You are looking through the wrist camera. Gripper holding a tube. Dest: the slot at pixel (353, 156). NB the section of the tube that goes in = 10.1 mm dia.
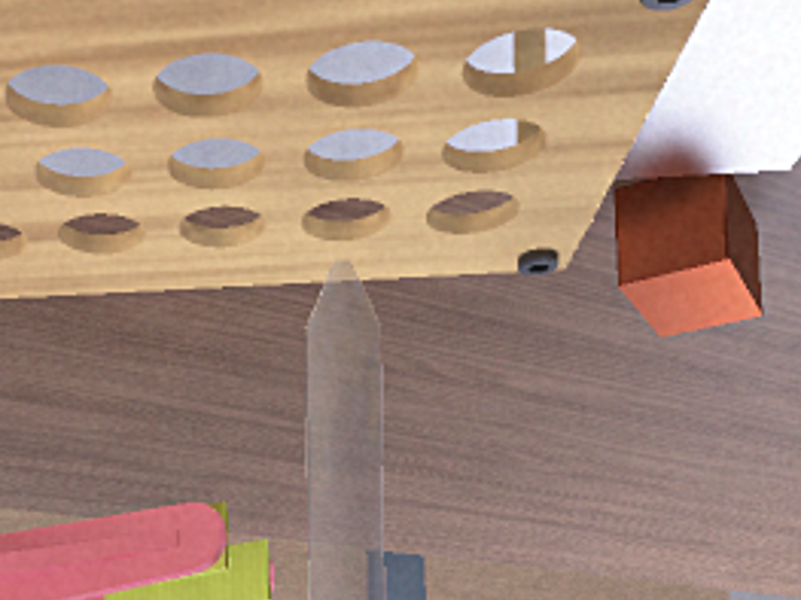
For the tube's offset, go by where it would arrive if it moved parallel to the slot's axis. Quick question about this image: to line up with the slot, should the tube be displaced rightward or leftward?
It should be displaced rightward.

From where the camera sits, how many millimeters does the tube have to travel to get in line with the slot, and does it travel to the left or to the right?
1.7 mm, to the right

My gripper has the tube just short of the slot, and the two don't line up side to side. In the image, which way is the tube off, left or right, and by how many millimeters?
Left, 1.7 mm

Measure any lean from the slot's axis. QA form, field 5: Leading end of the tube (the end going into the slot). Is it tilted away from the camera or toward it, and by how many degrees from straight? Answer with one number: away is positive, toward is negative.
-2°

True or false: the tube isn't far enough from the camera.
False

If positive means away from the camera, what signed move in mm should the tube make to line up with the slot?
-6.9 mm
